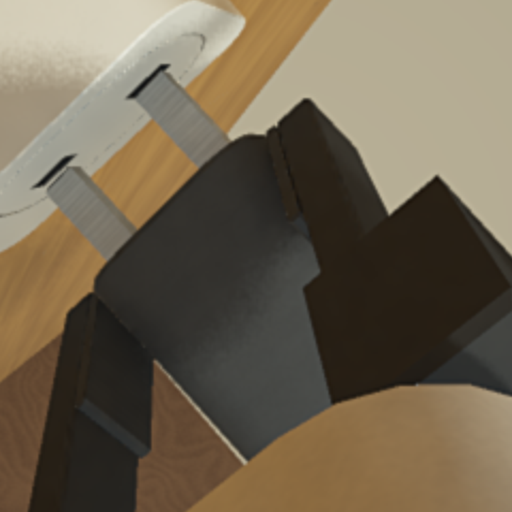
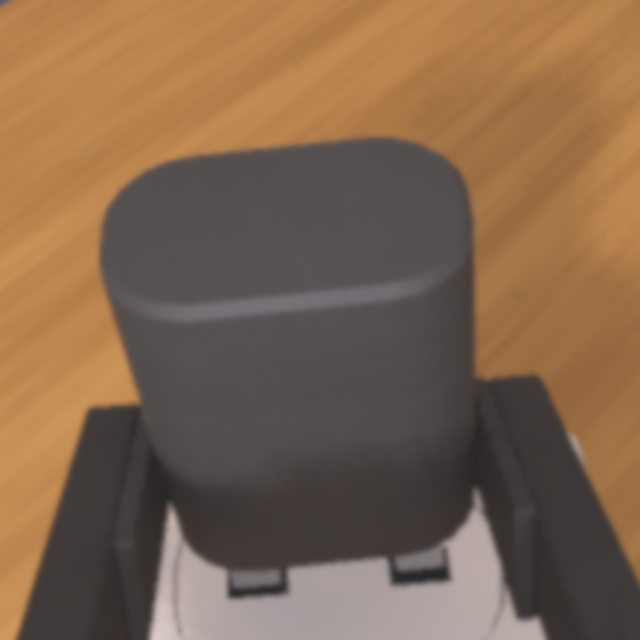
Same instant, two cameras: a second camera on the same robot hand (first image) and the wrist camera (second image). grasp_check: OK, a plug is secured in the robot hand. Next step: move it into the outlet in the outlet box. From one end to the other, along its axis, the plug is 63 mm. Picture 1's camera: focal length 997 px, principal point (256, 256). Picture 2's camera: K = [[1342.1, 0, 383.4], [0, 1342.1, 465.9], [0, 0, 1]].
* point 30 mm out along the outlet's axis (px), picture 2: (328, 420)
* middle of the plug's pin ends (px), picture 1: (104, 131)
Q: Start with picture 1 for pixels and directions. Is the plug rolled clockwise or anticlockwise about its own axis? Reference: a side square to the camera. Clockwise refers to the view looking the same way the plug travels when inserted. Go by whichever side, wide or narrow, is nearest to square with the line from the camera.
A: anticlockwise
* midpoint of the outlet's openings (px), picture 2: (338, 572)
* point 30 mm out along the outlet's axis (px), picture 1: (220, 265)
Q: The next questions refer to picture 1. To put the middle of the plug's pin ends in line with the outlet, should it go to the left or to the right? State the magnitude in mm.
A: 0 mm
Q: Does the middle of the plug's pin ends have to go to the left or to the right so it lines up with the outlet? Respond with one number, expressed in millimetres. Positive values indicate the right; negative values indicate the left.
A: 0
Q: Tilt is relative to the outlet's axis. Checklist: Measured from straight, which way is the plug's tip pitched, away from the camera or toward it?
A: The tip is pitched 4° away from the camera.
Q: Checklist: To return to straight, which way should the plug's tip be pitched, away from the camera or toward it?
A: The tip should be pitched 4° toward the camera.
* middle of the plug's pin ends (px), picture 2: (338, 566)
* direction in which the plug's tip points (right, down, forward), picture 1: [-0.68, -0.73, 0.08]
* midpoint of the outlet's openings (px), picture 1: (100, 127)
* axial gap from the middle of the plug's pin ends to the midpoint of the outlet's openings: 1 mm
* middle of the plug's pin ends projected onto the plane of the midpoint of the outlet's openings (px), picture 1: (101, 127)
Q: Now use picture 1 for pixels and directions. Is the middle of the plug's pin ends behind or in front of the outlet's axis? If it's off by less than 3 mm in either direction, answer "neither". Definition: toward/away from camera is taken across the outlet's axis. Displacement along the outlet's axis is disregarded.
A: neither
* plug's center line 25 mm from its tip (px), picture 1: (206, 242)
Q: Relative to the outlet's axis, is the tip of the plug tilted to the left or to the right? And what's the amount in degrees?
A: 2 deg left
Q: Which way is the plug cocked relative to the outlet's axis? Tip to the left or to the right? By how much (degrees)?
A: 2 deg left
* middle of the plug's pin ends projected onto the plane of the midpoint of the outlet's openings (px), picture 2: (338, 570)
